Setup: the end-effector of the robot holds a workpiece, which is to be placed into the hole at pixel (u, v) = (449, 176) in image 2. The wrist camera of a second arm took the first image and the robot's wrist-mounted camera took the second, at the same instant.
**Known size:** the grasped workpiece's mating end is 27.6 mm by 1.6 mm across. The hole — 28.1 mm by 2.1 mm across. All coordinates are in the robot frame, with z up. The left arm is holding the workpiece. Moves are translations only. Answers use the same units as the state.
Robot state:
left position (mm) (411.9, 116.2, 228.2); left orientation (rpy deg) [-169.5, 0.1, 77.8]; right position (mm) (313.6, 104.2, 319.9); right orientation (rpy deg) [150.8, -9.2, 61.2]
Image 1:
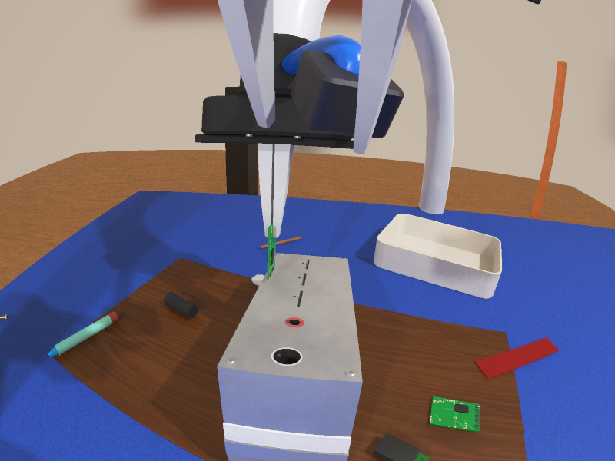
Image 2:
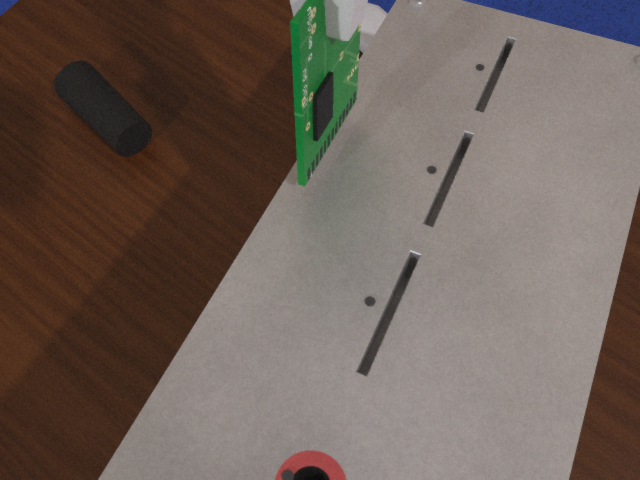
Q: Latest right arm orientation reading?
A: [150.8, -9.2, 61.2]
